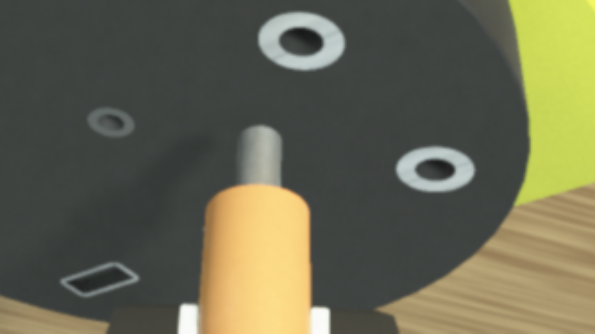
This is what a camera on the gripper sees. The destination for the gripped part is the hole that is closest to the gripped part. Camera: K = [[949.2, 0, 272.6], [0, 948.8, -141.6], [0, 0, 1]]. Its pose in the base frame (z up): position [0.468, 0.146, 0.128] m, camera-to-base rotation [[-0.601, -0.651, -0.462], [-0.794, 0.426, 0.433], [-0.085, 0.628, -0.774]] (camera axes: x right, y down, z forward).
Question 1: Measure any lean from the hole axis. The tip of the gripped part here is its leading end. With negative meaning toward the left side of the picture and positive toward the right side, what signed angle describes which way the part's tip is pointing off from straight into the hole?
-4°
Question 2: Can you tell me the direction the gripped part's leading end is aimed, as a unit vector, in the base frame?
[0.05, 0.06, -1.00]
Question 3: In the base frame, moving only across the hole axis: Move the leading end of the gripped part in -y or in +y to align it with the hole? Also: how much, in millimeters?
-y, 8 mm
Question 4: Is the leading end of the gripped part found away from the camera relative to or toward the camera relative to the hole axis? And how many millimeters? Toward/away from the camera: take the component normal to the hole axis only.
away, 8 mm
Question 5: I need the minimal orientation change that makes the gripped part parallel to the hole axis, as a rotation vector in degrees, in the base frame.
[-3, 3, 0]
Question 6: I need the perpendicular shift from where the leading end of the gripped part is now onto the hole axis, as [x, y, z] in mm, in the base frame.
[3.5, -8.5, 0.0]
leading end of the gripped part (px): (259, 134)
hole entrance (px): (301, 41)
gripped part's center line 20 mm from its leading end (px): (255, 287)
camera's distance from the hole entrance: 12.5 cm
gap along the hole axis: 9 mm
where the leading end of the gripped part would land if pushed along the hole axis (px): (266, 77)
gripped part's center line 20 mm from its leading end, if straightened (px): (242, 286)
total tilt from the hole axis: 4°
